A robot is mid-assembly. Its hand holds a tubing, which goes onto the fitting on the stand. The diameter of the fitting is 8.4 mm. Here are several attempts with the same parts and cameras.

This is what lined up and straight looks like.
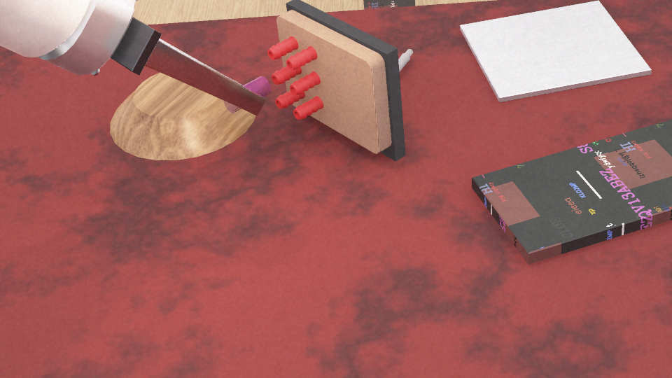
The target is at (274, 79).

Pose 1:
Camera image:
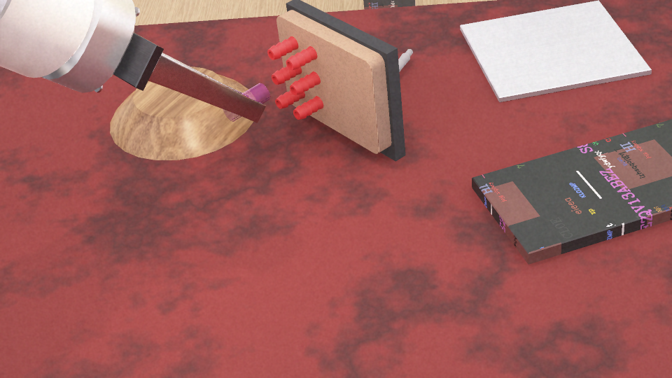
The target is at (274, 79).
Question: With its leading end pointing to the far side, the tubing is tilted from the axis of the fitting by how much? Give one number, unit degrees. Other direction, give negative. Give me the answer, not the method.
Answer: -2

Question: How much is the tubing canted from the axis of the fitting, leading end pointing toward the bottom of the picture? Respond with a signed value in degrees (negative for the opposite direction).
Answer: -3

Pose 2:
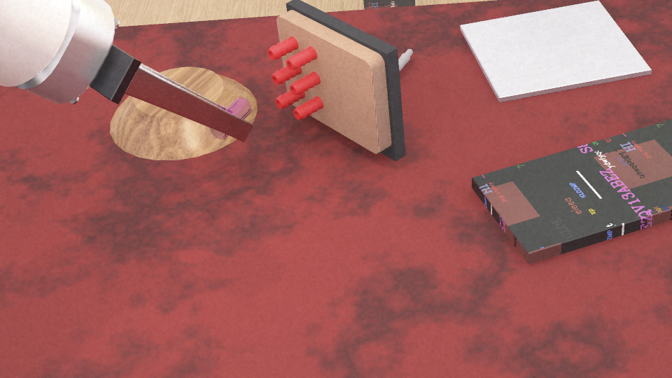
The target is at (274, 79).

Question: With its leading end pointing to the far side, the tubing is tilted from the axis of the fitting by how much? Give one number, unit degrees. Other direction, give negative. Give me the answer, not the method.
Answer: +15

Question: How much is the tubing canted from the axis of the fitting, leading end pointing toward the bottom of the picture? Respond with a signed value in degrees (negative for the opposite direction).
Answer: -13

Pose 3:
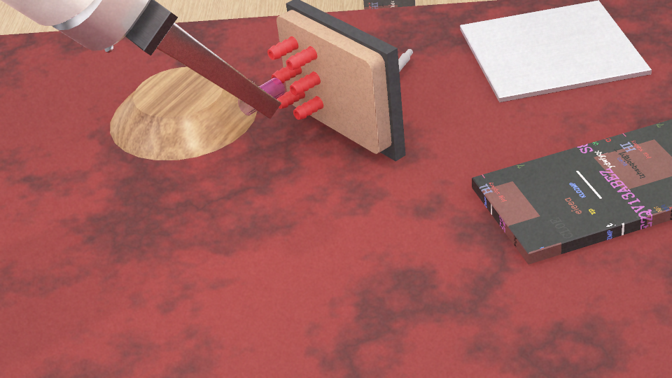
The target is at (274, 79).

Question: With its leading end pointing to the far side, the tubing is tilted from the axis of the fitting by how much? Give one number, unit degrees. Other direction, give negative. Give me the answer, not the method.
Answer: +3

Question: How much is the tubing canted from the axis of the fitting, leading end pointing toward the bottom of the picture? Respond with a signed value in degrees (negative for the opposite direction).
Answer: -2

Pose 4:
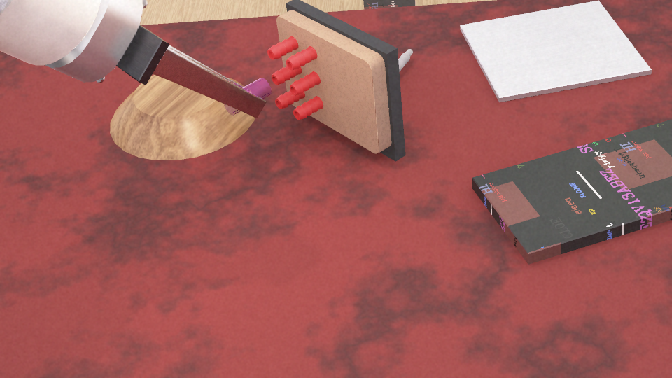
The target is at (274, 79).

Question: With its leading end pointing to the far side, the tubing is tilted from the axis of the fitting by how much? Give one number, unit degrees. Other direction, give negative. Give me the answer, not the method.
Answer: 0

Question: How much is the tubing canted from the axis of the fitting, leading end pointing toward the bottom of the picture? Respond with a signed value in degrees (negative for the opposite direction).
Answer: 0

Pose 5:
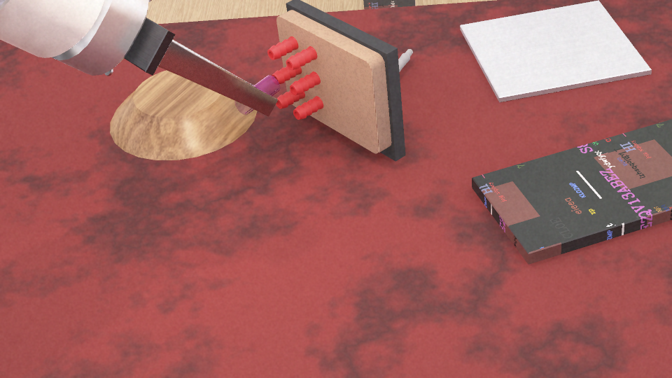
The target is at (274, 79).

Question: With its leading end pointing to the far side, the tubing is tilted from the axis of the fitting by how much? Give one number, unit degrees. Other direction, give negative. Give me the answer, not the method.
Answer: +4

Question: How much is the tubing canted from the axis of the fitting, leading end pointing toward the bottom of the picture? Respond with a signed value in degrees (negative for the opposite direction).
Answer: -7
